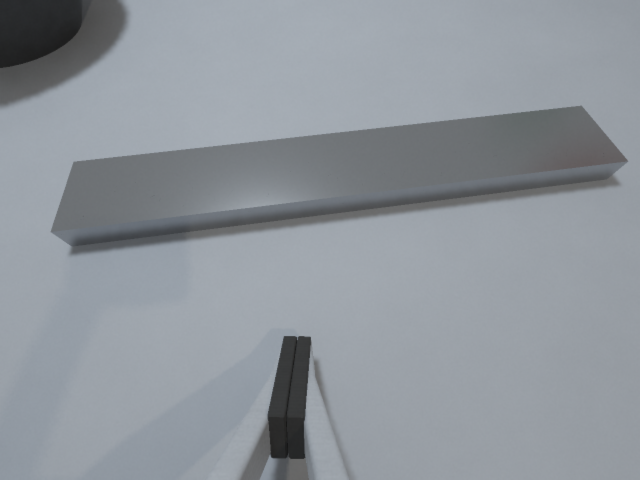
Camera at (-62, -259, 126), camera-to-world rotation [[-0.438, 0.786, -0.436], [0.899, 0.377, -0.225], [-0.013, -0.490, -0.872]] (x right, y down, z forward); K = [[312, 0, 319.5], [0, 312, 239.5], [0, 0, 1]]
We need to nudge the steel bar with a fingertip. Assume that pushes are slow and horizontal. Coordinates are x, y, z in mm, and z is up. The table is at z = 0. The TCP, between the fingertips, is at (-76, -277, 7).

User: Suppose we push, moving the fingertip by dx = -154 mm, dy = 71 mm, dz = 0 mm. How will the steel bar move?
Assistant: It slides, and turns counterclockwise by about 10° (seen from above).

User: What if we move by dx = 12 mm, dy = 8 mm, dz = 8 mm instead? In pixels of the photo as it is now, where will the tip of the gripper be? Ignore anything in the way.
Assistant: (300, 397)
